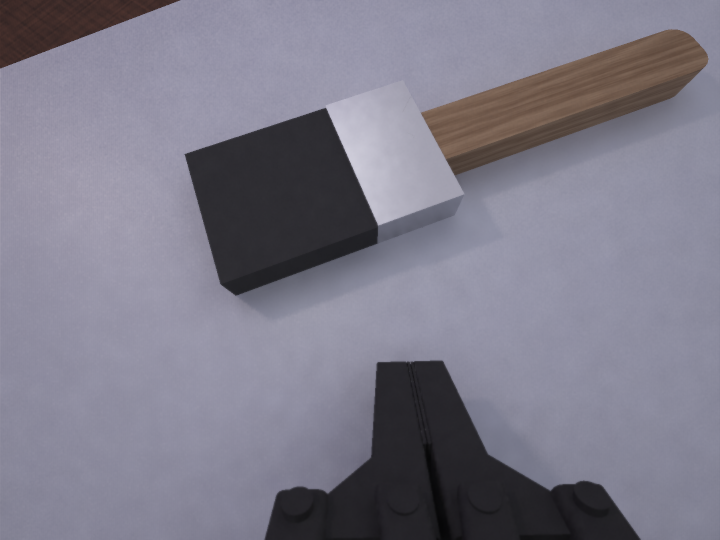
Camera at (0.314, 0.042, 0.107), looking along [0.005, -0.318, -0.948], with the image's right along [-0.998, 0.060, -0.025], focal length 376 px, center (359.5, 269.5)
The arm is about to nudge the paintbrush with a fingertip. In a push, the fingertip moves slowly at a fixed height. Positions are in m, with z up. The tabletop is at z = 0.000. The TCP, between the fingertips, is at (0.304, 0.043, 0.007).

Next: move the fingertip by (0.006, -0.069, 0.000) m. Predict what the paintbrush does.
It slides, and turns clockwise by about 20° (seen from above).
